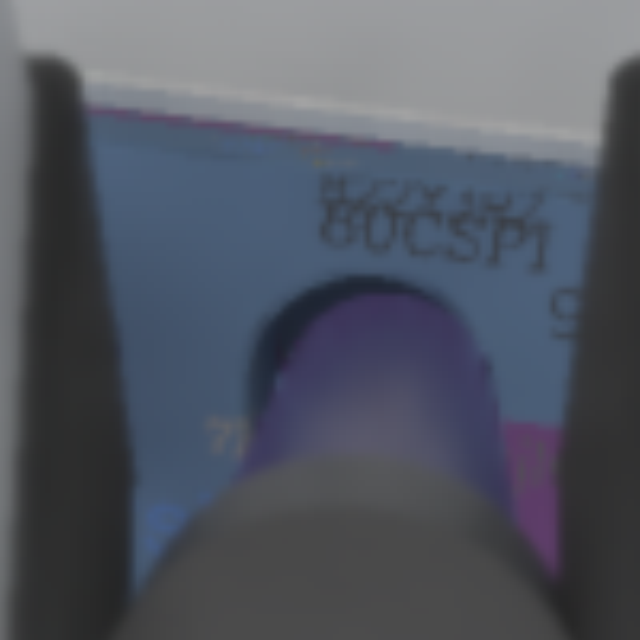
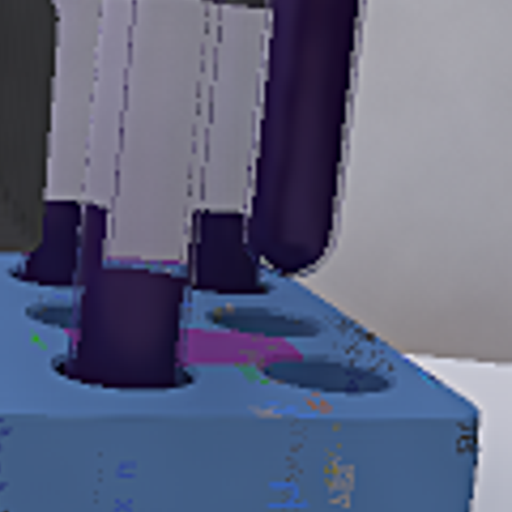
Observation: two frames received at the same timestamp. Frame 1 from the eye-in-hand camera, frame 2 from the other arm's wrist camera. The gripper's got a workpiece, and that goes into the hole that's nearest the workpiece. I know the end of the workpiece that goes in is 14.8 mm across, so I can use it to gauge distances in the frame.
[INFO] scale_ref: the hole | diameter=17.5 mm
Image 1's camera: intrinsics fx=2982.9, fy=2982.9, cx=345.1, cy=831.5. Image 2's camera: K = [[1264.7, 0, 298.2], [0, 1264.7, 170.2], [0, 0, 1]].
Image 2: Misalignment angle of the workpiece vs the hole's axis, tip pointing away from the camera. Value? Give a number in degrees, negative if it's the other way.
0

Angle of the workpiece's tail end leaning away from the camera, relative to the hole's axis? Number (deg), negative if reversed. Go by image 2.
0

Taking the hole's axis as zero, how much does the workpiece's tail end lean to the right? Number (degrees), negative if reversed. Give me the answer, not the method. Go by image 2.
0

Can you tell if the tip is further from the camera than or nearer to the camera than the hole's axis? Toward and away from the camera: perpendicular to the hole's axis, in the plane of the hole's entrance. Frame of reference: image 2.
Nearer
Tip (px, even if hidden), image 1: (388, 391)
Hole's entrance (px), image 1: (364, 397)
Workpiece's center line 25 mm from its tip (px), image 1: (382, 437)
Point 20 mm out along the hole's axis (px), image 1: (357, 433)
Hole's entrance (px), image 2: (266, 321)
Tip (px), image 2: (285, 276)
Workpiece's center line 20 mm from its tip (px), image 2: (299, 147)
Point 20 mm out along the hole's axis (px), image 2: (281, 194)
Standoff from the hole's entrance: 7.6 mm
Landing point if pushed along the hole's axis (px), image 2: (279, 324)
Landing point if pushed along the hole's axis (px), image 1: (390, 379)
